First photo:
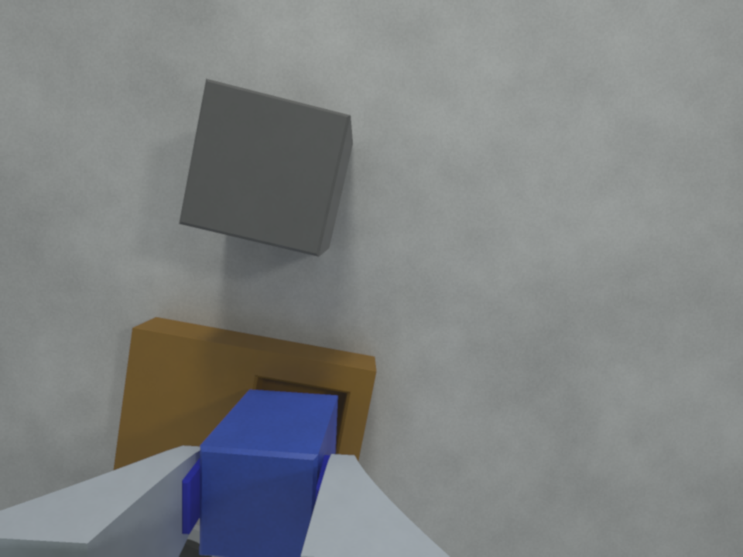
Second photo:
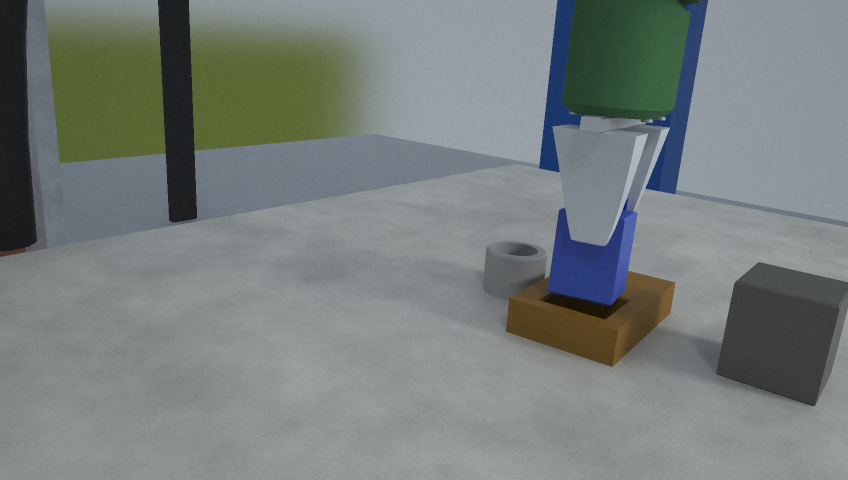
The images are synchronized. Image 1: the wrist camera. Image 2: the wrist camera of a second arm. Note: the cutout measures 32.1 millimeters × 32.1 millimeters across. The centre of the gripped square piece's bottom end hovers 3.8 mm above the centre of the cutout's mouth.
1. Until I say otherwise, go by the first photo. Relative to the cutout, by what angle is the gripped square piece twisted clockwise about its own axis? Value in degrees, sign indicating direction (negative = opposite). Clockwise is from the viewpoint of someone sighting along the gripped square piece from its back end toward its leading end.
-8
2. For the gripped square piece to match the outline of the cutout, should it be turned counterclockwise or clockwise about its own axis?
clockwise
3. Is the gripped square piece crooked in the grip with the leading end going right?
yes
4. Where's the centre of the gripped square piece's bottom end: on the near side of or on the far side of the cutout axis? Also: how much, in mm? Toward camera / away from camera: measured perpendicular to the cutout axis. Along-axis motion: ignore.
0 mm
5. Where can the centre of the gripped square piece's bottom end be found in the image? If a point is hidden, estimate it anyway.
(292, 433)
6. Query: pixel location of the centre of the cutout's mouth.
(294, 428)
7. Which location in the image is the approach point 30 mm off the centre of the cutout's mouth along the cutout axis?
(279, 476)
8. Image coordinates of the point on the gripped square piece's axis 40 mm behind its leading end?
(257, 505)
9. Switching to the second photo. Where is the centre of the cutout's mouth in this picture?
(585, 299)
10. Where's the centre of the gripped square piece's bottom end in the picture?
(586, 292)
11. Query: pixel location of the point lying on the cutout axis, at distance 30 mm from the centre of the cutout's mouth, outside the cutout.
(593, 241)
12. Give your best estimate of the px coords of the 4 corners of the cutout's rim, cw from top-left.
(540, 299), (568, 283), (628, 299), (603, 318)
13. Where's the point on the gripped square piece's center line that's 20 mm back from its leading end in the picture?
(592, 253)
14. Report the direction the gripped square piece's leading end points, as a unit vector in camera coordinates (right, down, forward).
[-0.10, 0.97, 0.22]
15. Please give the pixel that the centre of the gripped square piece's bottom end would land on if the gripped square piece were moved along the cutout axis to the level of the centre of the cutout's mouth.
(585, 299)
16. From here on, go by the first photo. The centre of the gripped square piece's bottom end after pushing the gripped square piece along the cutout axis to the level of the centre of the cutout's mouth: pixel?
(294, 428)
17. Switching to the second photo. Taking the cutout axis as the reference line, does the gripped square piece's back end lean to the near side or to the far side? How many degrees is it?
far side, 4°
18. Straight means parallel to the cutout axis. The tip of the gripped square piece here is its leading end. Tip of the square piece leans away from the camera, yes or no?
No
